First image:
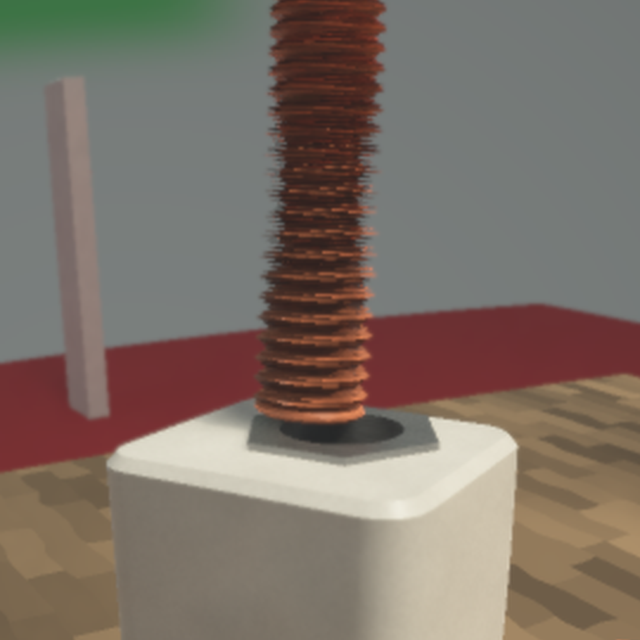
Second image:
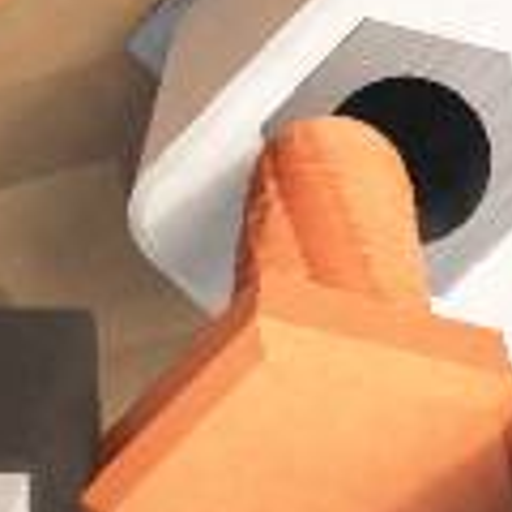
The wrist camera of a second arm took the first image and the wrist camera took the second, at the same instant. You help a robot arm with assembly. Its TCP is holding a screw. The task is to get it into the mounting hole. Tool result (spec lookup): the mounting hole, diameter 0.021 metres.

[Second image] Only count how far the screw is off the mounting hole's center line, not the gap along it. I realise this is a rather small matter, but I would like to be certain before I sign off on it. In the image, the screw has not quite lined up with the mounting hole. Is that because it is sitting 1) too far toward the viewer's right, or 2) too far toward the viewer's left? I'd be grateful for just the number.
2
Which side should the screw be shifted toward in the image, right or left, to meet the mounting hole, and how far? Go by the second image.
Right, 9.1 mm
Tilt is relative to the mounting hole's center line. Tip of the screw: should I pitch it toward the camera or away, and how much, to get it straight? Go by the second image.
Toward, 5°
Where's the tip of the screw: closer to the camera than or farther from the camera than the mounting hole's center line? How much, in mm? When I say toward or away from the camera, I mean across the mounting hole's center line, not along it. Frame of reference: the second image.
farther, 3.0 mm
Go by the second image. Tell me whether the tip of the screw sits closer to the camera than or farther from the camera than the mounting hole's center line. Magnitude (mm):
farther, 3.0 mm
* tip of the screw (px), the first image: x=308, y=411
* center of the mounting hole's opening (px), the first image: x=342, y=427
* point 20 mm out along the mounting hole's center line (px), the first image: x=340, y=309
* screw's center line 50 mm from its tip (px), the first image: x=324, y=122
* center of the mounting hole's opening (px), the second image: x=403, y=163
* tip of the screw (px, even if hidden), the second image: x=329, y=195
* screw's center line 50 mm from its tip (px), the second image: x=330, y=304
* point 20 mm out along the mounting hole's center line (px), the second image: x=409, y=215
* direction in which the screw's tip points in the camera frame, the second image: [0.00, -0.35, 0.94]
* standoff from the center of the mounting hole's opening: 1.0 mm
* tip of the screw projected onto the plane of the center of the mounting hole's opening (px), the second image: x=329, y=192
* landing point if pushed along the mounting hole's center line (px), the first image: x=308, y=416
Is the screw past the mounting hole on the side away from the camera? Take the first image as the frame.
Yes
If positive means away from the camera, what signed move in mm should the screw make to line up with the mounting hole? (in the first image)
-7.7 mm
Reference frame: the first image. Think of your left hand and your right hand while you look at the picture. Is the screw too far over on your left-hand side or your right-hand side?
It's too far over on the left-hand side.
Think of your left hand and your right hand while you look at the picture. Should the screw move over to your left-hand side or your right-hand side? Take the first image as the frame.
It should move over to the right-hand side.
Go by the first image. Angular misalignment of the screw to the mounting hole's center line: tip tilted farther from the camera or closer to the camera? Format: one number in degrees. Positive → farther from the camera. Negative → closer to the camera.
-1
